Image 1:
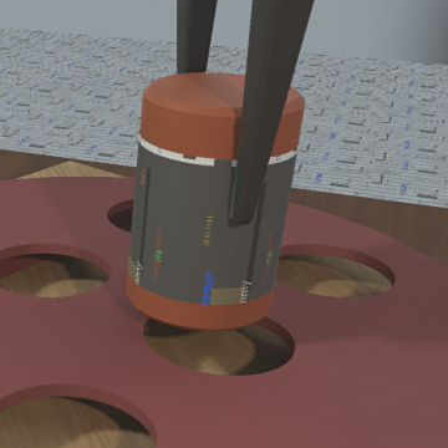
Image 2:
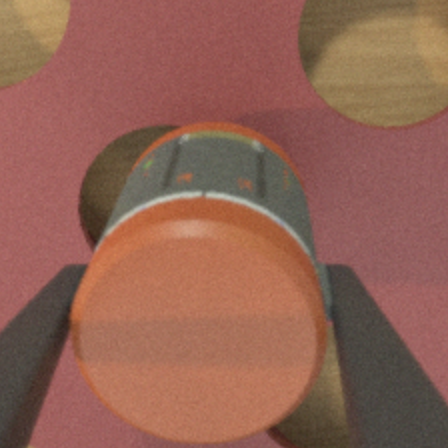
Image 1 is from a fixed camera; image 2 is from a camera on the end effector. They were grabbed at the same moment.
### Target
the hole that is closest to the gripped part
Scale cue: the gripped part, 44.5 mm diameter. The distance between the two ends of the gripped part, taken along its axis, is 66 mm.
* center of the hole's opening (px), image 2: [167, 212]
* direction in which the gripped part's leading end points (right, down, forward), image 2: [0.00, -0.39, 0.92]
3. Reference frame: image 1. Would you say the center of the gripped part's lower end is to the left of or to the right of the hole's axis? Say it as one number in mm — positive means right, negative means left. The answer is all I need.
-7.7
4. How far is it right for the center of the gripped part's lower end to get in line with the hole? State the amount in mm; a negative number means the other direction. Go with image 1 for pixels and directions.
+7.7
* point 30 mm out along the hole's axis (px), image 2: [153, 262]
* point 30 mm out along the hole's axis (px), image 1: [231, 246]
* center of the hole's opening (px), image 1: [218, 336]
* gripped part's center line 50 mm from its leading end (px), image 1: [216, 145]
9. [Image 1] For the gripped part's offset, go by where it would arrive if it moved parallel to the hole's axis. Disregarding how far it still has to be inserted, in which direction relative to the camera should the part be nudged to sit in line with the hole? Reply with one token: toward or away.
toward
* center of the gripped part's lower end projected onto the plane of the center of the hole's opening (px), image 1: [194, 318]
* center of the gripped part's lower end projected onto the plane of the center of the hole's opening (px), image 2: [216, 199]
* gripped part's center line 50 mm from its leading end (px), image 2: [202, 303]
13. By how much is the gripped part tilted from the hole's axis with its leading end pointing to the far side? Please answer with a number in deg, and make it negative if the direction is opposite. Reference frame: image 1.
0.0
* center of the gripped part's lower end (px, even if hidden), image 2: [215, 208]
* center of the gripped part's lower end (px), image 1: [197, 300]
